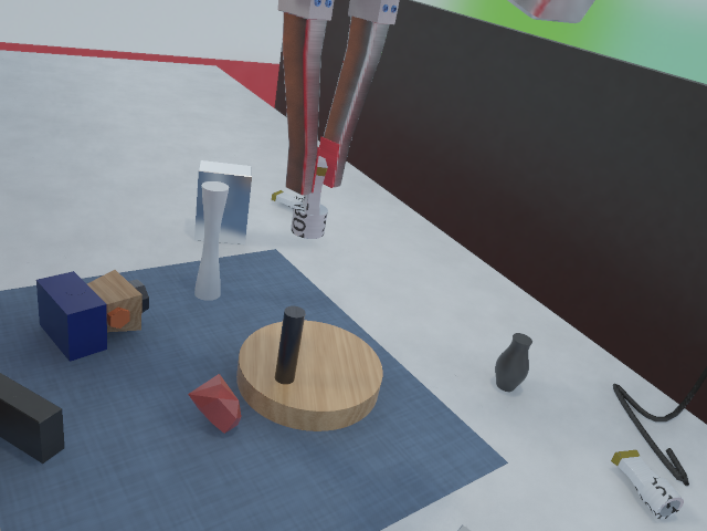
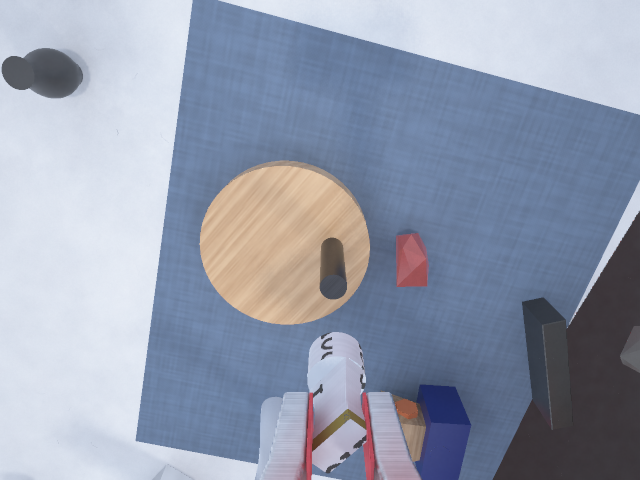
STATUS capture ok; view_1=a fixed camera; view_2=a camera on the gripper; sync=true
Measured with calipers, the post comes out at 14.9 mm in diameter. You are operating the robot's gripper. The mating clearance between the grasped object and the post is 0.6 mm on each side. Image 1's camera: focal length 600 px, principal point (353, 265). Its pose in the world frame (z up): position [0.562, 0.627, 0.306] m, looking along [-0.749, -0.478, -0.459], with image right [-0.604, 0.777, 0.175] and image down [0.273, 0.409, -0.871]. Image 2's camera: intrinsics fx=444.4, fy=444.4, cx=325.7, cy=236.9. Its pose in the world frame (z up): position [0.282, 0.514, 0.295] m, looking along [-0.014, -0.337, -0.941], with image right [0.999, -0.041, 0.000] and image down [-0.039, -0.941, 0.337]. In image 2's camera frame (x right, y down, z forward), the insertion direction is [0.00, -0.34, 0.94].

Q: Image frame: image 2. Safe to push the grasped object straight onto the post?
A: Yes. It's lined up and straight, so push it straight on.
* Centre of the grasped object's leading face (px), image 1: (307, 231)
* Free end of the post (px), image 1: (294, 311)
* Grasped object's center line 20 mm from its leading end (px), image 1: (311, 203)
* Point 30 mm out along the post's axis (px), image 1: (300, 274)
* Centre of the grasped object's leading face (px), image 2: (335, 354)
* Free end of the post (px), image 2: (333, 287)
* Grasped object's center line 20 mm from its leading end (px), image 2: (336, 387)
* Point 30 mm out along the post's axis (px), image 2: (334, 315)
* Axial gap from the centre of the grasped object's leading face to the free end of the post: 62.3 mm
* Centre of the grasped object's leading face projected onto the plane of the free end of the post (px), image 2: (333, 287)
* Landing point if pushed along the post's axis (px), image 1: (294, 311)
